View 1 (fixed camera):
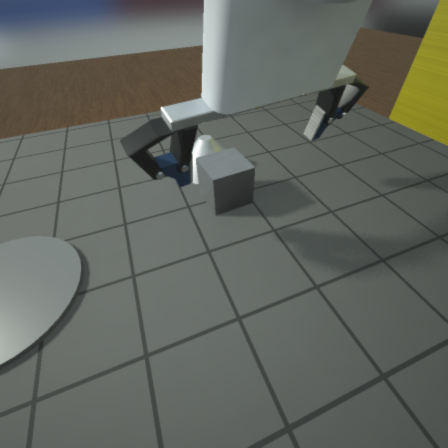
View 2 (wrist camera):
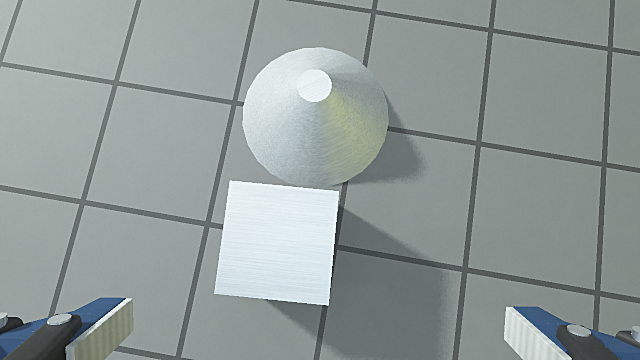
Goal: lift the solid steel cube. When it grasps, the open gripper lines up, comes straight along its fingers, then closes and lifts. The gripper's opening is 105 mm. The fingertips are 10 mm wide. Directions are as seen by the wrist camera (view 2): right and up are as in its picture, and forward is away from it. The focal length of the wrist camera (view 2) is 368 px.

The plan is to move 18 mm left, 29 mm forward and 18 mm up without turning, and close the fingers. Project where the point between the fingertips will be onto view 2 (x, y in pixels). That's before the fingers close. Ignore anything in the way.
[268, 237]

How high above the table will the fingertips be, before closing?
22 mm

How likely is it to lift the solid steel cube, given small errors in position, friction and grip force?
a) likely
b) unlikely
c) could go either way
a

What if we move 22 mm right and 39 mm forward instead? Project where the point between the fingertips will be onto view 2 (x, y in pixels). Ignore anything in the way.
[374, 281]

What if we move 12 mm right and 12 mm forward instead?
[357, 304]

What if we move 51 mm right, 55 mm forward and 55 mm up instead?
[436, 143]
